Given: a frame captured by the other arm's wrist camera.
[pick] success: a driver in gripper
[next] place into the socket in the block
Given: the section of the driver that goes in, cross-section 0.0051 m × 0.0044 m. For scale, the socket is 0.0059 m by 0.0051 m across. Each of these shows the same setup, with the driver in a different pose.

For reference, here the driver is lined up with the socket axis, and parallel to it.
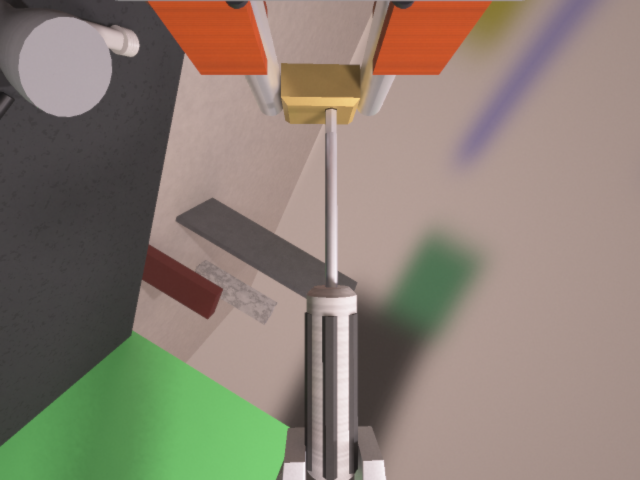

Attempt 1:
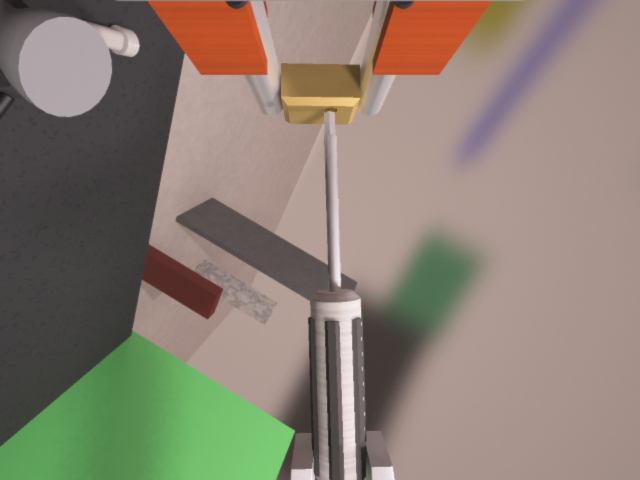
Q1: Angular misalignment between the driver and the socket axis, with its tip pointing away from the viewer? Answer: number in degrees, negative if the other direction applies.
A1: 0
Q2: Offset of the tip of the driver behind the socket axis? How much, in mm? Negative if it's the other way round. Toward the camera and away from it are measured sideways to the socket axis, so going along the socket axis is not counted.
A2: -1.4
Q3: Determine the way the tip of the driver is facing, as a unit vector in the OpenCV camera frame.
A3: [-0.03, -1.00, 0.03]
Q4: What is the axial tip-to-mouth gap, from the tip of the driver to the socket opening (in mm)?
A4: 1.7 mm

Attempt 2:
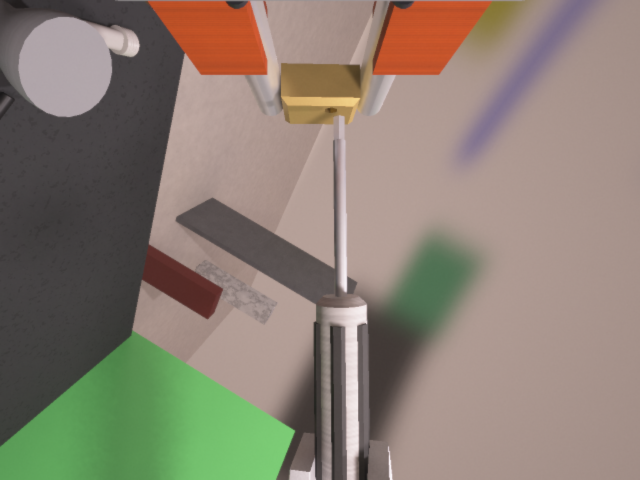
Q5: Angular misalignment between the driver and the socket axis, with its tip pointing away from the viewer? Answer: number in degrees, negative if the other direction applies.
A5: 0
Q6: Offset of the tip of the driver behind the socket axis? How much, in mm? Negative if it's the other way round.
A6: -1.7
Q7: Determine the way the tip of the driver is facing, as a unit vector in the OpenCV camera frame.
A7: [-0.01, -1.00, 0.03]
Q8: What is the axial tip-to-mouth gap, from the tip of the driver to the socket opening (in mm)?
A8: 3.7 mm

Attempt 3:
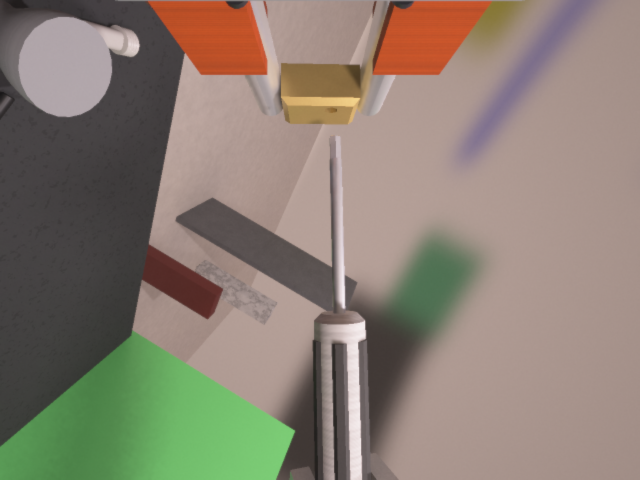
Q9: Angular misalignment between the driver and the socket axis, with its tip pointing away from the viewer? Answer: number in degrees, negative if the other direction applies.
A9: 3
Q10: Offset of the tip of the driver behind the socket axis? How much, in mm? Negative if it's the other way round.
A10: 2.1
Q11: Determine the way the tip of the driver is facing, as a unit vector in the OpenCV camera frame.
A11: [-0.02, -1.00, 0.08]
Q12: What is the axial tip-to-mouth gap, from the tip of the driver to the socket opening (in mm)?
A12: 10.5 mm

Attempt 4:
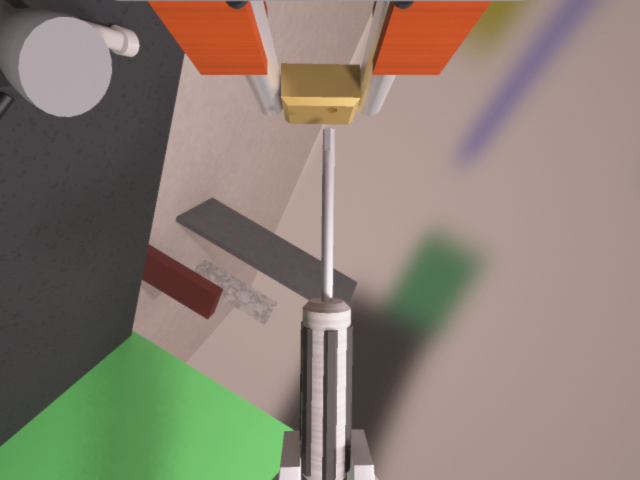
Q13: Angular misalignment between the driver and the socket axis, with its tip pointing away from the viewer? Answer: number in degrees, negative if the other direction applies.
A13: -2
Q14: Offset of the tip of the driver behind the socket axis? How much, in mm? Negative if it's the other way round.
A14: 2.8
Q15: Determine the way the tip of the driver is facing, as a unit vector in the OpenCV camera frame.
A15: [0.01, -1.00, -0.02]
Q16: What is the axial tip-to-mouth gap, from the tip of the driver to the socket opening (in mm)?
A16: 6.9 mm

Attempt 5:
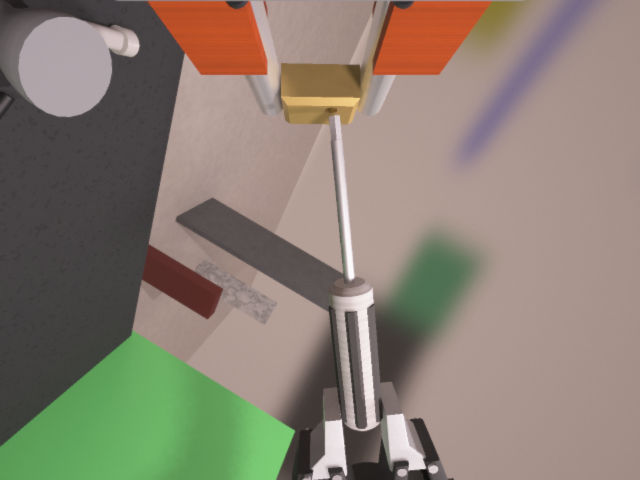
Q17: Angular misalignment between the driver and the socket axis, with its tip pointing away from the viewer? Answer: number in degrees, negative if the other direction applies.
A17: -15
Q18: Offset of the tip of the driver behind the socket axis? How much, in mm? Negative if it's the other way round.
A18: -0.8
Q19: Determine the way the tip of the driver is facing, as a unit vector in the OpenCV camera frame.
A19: [-0.11, -0.97, -0.22]
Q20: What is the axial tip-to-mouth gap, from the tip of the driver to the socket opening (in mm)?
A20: 2.7 mm

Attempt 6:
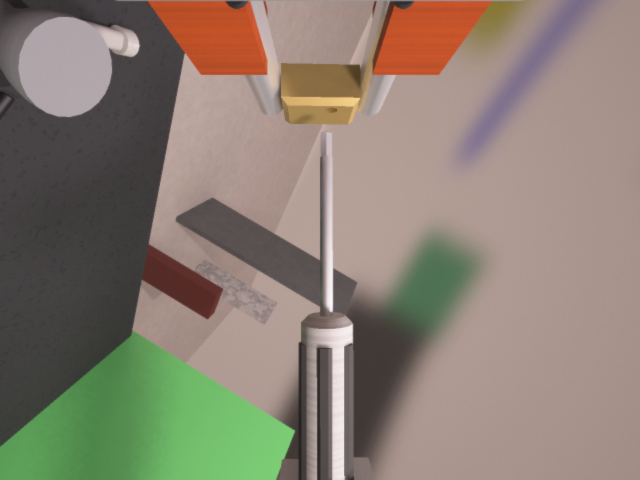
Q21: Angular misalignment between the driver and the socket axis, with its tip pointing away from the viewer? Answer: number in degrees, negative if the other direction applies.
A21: 0
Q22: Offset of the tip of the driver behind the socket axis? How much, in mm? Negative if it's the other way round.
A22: -4.0
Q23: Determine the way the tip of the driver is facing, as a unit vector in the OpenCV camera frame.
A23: [0.00, -1.00, 0.03]
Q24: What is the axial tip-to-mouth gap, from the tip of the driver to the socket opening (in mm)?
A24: 11.1 mm

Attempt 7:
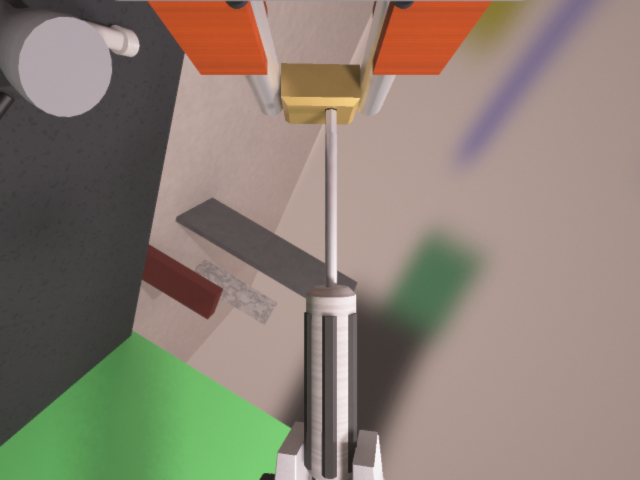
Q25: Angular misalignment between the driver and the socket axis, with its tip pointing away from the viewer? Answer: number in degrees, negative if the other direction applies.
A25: 0
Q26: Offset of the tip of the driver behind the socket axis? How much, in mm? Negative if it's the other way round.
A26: 0.3
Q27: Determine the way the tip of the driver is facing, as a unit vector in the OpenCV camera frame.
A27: [0.00, -1.00, 0.03]
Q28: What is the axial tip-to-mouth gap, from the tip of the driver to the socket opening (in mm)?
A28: 0.2 mm
